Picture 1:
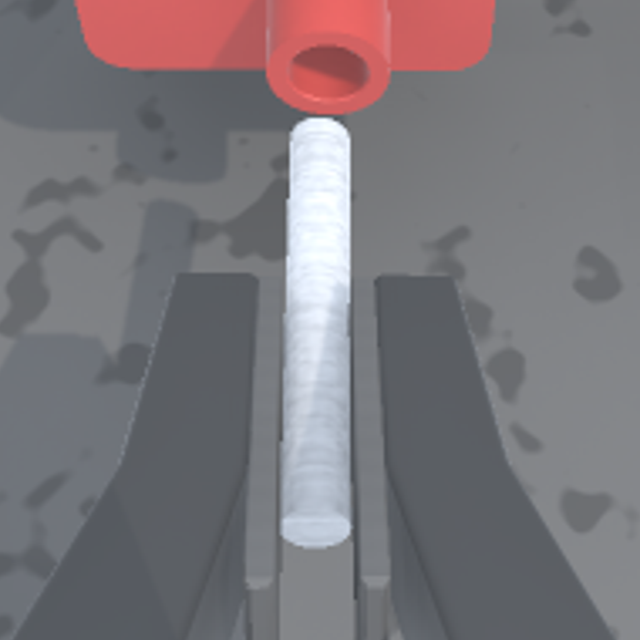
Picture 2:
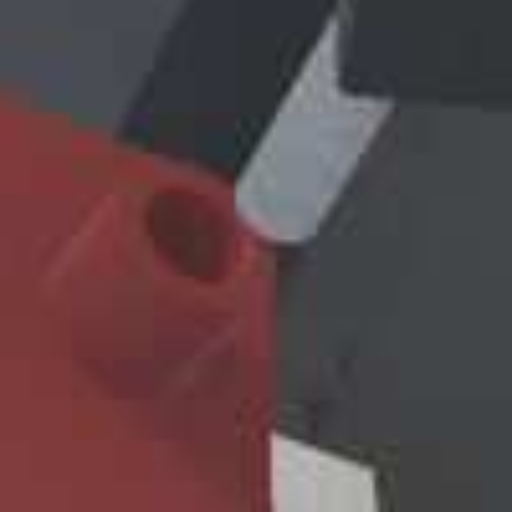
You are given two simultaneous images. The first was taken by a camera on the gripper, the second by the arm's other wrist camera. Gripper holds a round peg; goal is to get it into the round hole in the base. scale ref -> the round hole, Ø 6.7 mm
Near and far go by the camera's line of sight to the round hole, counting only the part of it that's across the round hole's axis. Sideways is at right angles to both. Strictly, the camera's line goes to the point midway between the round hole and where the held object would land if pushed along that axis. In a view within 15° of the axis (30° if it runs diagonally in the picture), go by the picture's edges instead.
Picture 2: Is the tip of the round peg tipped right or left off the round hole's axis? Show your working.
Tip at (276, 207)
10 mm back along its center line: (344, 91)
If it were straight, that would be at (373, 100)
The difference has a component of 26.8 px left
At about 19.14 px/mm, that's 26.8 / 19.14 = 1.4 mm
Its tail end leans asin(1.4 / 10) = 8° that way, so its tip points right
So: right
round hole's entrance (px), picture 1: (328, 74)
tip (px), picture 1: (320, 140)
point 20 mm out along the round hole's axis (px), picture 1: (329, 274)
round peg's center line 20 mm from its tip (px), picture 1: (317, 319)
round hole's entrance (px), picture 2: (196, 234)
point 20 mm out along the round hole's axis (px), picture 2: (385, 17)
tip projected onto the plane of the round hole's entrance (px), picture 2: (231, 257)
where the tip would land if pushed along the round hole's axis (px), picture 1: (320, 92)

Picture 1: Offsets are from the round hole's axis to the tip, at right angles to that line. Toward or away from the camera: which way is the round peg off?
Away from the camera

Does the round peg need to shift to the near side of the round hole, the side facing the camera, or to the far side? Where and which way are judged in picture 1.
near
